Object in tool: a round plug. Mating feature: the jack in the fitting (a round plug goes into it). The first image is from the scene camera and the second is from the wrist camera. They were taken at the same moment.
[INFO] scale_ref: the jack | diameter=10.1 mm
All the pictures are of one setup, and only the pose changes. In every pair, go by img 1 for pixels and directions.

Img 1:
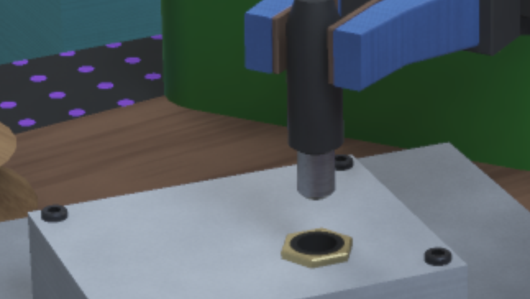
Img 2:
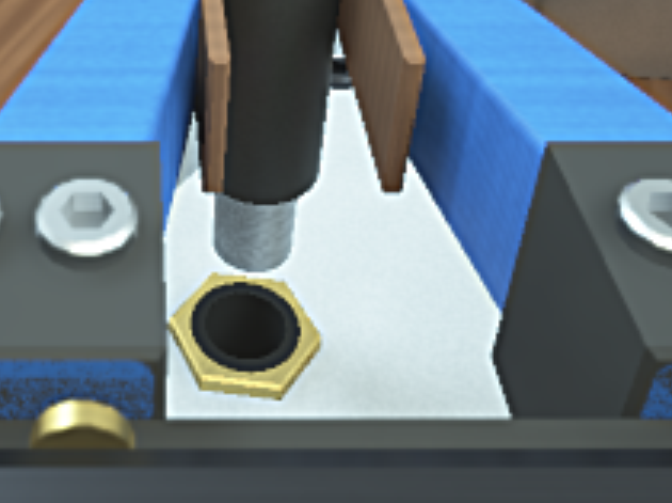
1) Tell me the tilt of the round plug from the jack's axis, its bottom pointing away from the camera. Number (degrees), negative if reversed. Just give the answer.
0
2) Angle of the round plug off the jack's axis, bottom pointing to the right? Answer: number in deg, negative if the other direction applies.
0

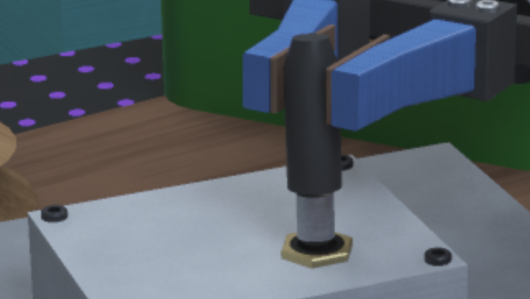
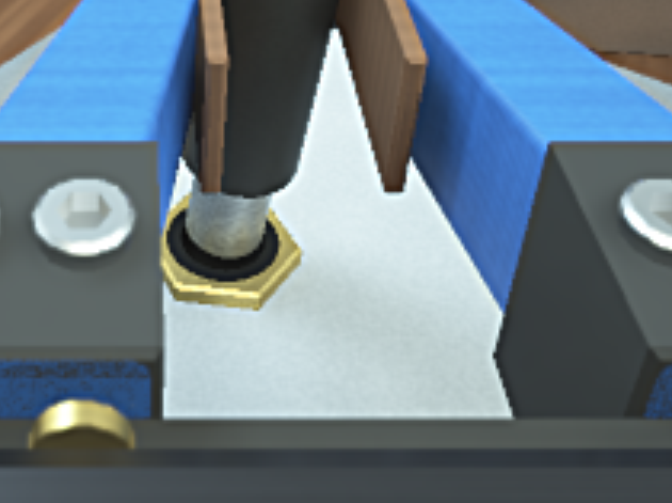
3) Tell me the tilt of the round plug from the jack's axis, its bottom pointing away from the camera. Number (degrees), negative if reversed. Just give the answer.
-8
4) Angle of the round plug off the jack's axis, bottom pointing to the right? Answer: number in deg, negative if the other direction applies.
1

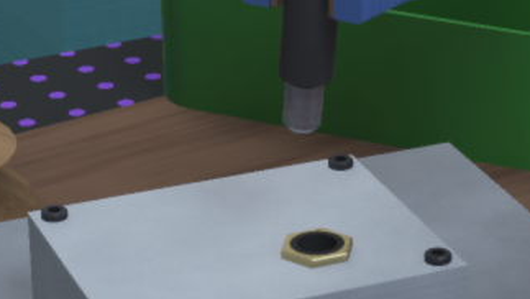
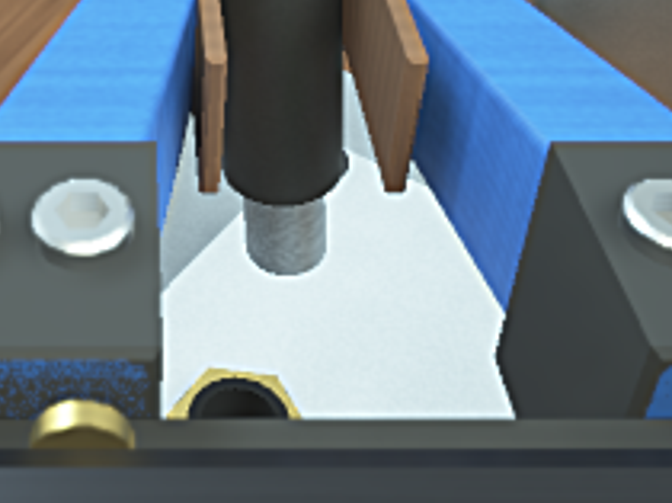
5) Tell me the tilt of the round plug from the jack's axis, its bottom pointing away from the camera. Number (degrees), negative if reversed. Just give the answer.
3
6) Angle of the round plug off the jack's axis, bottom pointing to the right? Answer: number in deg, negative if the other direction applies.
-5

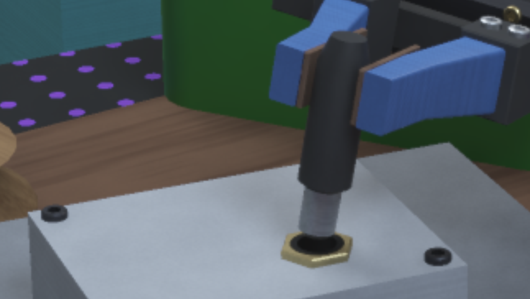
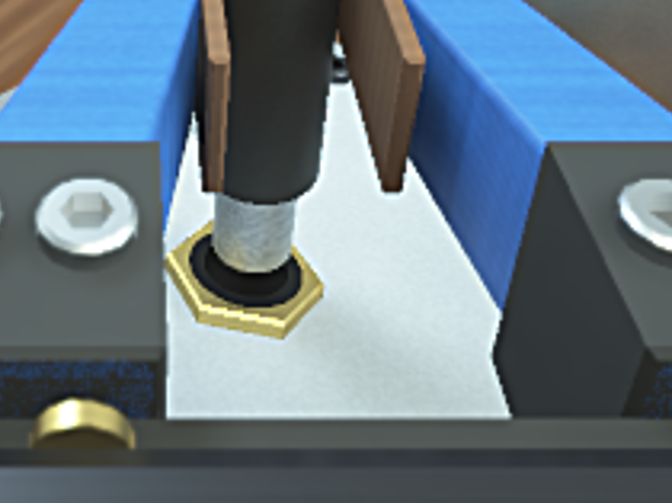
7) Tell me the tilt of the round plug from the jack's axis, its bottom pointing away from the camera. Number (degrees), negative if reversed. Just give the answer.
-3
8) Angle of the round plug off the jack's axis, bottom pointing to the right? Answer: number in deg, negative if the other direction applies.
-10

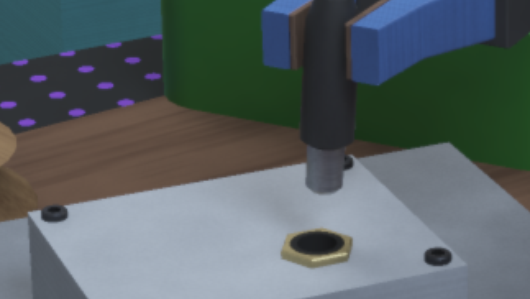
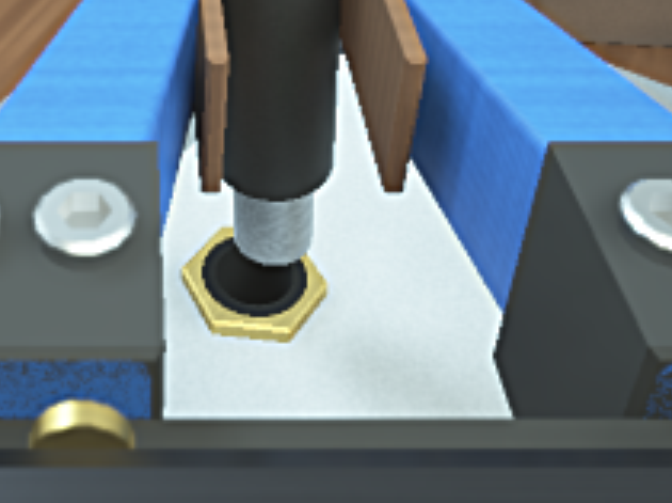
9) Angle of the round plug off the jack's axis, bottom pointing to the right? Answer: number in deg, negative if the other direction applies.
-4

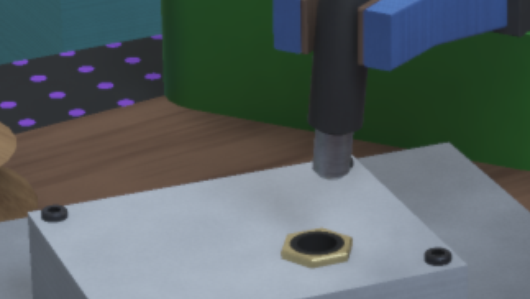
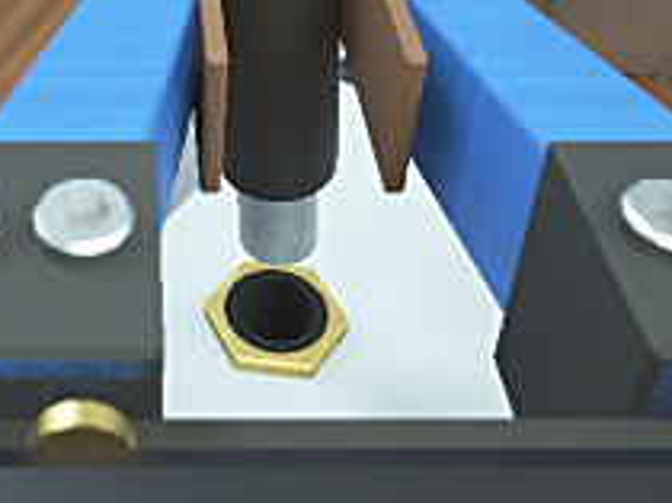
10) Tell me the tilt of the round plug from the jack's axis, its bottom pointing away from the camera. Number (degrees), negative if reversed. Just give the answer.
1
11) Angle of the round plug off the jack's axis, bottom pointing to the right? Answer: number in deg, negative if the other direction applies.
-5
